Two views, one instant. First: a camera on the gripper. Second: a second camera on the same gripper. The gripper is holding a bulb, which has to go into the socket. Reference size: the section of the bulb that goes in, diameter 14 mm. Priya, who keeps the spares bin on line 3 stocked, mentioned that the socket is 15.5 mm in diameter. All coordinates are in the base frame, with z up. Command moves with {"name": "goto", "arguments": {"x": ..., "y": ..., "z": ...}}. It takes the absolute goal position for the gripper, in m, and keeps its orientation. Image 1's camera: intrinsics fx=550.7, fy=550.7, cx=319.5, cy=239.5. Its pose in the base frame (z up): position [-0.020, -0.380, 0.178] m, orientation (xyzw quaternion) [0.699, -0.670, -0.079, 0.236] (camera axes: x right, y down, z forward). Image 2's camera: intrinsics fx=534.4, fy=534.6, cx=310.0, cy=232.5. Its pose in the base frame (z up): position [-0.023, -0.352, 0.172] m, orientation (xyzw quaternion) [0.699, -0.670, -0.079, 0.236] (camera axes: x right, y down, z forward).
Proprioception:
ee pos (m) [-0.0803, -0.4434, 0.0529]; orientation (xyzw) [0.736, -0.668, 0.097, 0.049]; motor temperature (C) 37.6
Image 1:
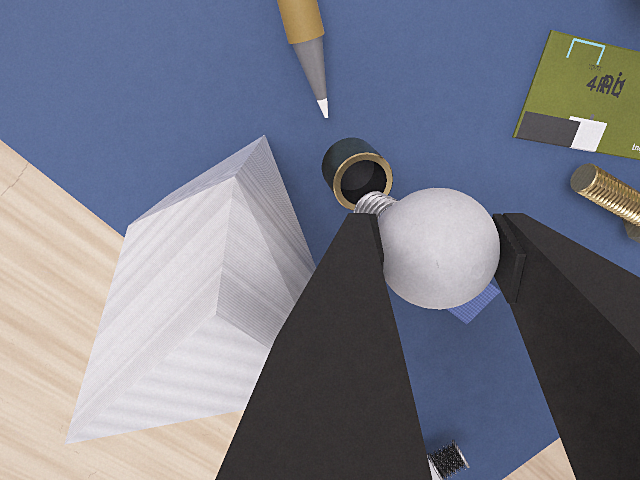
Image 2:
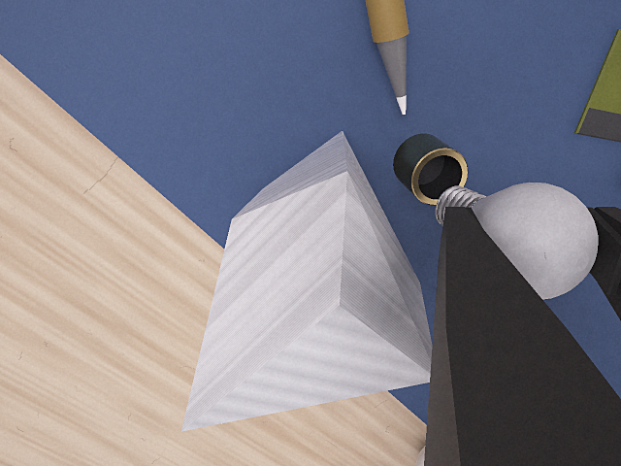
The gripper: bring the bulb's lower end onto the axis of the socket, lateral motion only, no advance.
{"name": "goto", "arguments": {"x": -0.0747, "y": -0.4435, "z": 0.0529}}
